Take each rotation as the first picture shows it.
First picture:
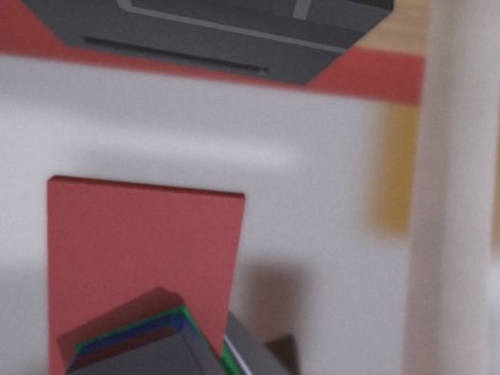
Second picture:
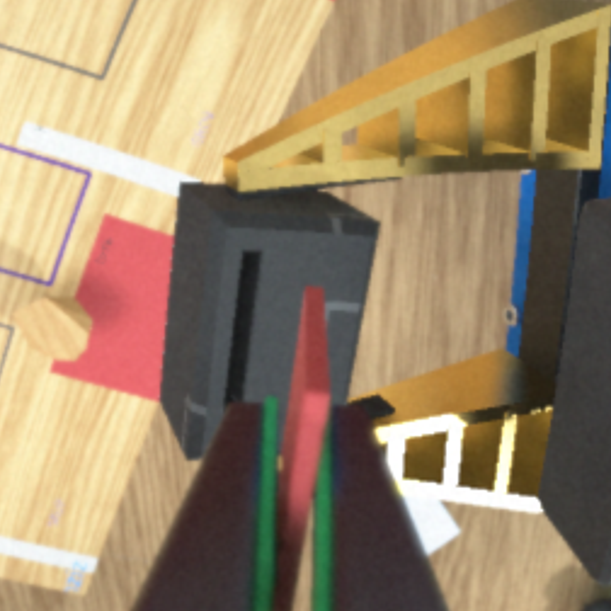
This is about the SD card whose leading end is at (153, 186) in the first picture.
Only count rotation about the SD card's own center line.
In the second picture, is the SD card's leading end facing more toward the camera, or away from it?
away
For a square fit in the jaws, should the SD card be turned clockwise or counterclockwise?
clockwise
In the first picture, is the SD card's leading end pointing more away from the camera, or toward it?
toward
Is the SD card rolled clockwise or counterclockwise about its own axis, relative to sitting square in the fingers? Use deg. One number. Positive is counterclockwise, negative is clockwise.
6
